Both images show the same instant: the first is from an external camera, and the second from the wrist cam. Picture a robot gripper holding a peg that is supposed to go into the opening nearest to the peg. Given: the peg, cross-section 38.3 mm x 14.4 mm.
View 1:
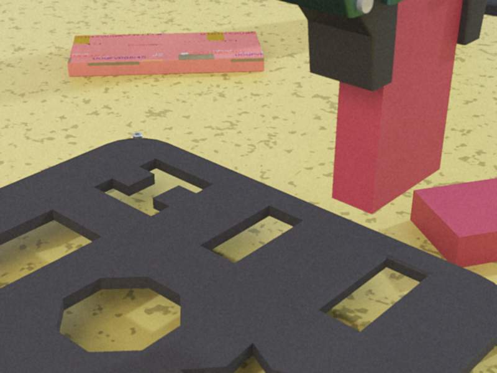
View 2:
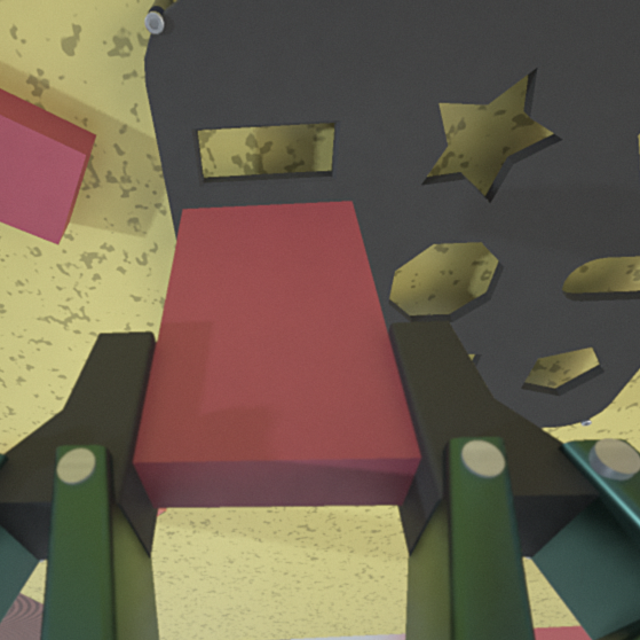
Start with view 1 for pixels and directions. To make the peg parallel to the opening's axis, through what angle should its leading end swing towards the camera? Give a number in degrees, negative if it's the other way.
0
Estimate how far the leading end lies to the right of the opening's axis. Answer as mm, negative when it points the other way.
1
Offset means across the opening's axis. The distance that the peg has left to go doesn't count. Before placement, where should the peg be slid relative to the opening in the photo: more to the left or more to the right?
It should be slid more to the left.
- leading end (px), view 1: (387, 183)
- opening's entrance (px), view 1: (374, 290)
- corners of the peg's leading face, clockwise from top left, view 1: (331, 197), (401, 155), (439, 169), (371, 214)
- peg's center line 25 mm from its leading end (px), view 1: (395, 108)
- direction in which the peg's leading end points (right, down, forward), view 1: [-0.01, 0.88, 0.48]
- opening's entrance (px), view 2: (266, 155)
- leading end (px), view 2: (267, 232)
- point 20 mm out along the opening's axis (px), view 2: (267, 190)
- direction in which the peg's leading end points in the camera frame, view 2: [0.02, -0.72, 0.69]
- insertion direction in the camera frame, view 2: [0.02, -0.72, 0.69]
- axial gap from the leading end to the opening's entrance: 40 mm
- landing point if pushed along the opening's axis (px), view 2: (264, 154)
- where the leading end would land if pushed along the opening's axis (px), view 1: (376, 290)
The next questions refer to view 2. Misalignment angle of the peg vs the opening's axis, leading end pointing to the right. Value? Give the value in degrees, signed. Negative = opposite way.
0
